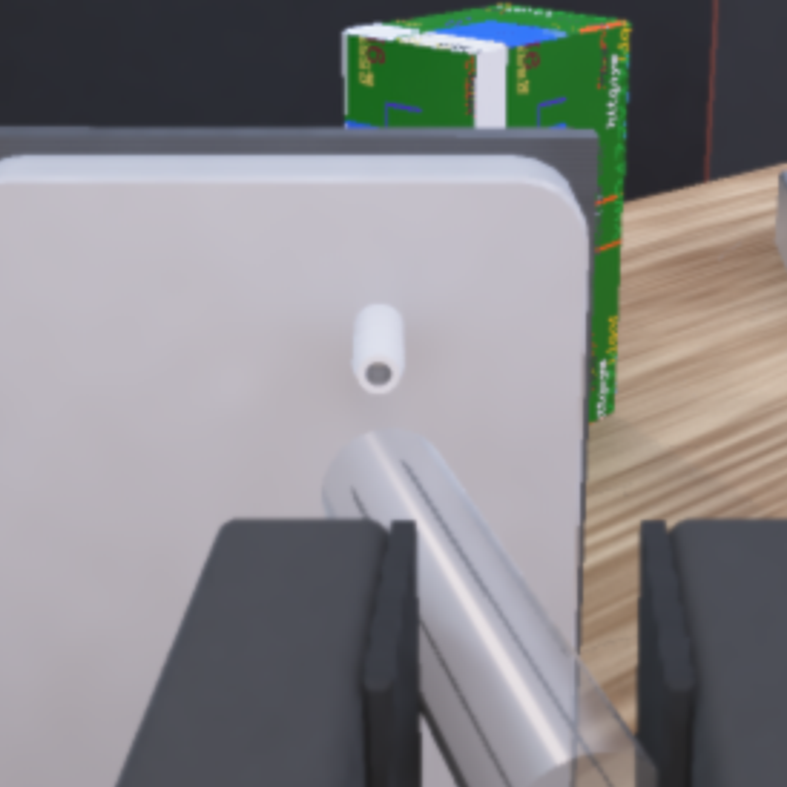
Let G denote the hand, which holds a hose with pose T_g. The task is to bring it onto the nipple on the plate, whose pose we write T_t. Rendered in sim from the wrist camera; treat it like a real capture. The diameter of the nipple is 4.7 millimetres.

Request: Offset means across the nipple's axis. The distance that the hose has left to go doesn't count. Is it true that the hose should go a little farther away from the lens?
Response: No
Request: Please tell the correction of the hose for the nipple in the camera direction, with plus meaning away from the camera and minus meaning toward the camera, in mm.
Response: -4 mm
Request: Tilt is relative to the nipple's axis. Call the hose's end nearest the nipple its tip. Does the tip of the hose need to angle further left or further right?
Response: Further right
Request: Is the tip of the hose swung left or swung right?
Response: It's swung left.
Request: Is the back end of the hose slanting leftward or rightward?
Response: It slants rightward.
